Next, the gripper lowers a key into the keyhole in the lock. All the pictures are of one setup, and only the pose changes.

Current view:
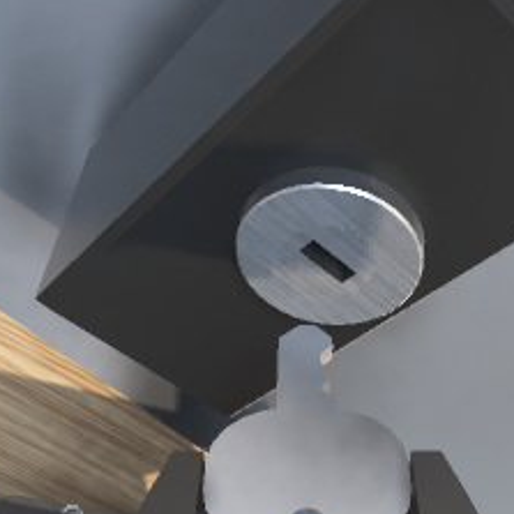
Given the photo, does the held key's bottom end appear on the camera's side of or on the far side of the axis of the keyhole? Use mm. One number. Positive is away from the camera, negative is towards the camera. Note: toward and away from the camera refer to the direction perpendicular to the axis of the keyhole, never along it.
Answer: 2.7
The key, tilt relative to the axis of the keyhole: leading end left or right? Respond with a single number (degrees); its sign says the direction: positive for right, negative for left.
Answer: -6
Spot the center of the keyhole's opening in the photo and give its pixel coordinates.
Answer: [327, 261]
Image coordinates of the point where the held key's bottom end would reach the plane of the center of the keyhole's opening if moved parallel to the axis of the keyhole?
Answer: [317, 273]
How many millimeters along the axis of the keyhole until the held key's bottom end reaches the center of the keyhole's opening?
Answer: 11.9 mm

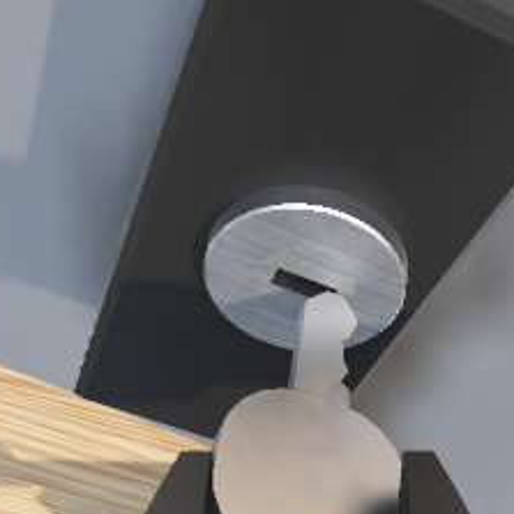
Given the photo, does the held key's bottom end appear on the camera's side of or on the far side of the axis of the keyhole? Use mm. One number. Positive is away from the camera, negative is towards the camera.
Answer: 1.5
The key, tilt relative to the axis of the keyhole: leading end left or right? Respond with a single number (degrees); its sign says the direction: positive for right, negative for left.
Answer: 0
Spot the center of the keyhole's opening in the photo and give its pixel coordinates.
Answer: [303, 286]
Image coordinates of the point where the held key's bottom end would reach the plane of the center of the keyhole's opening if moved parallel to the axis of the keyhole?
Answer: [332, 297]
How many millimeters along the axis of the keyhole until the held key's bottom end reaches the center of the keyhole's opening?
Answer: 0.3 mm

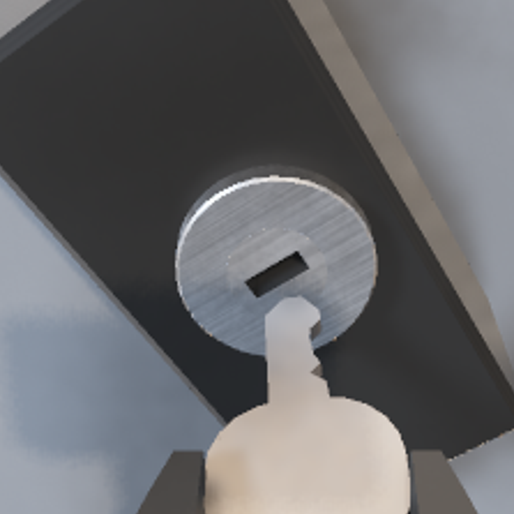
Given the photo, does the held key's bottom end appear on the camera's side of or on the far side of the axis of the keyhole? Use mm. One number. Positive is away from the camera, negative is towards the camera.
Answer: 3.4
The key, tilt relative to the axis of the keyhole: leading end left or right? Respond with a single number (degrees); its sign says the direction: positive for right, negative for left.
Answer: 0
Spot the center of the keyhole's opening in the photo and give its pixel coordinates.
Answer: [276, 274]
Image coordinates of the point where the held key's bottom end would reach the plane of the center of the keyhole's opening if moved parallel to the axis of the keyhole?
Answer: [292, 294]
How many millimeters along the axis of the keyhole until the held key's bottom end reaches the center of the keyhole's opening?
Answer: 2.4 mm

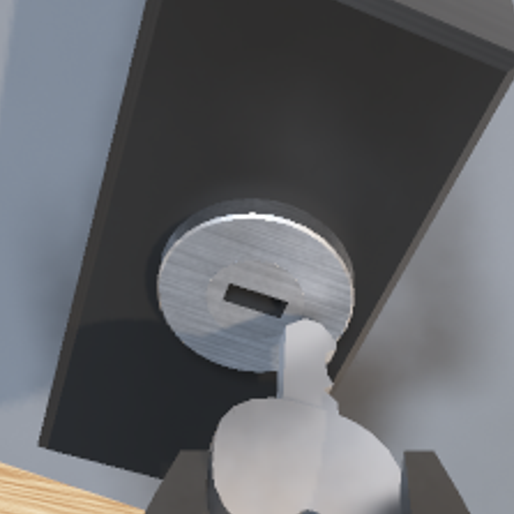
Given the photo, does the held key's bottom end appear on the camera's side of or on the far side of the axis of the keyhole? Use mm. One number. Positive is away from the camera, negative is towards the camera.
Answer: 2.7
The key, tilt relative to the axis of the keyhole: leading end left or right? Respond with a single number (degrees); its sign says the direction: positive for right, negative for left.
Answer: -1
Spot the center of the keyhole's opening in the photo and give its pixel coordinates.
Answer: [255, 301]
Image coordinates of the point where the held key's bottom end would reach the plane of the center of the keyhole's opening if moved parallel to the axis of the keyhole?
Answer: [310, 320]
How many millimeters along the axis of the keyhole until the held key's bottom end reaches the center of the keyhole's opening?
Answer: 1.7 mm

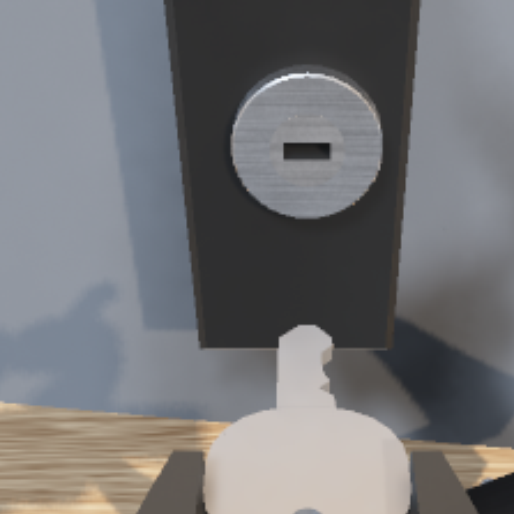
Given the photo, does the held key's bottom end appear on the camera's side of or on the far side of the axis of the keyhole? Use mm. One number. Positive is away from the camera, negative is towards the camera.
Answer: 0.0
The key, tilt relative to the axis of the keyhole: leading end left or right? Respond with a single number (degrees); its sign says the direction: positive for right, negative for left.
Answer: 0
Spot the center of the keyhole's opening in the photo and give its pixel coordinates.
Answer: [307, 151]
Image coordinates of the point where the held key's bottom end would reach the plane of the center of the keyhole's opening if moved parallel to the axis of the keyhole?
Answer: [307, 151]
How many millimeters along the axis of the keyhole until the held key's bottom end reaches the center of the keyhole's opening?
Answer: 55.9 mm

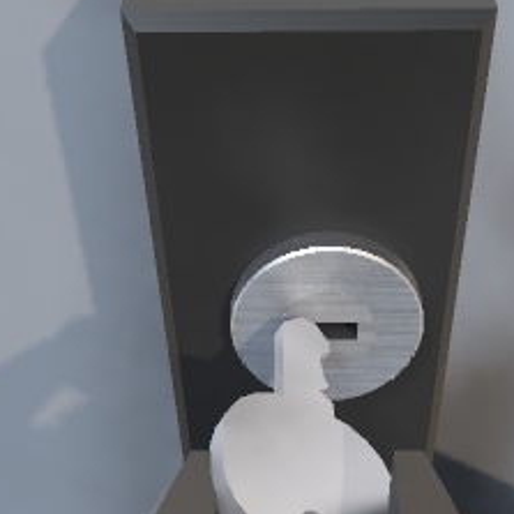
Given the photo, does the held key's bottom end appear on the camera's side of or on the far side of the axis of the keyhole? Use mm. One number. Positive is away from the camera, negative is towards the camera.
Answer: -1.6
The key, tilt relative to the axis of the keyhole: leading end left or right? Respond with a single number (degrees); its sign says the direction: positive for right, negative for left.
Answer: 0
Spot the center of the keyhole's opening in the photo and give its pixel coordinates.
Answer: [327, 331]
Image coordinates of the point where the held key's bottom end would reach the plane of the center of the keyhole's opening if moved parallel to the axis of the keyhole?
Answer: [303, 323]
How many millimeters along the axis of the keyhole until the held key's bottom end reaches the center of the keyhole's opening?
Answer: 0.8 mm
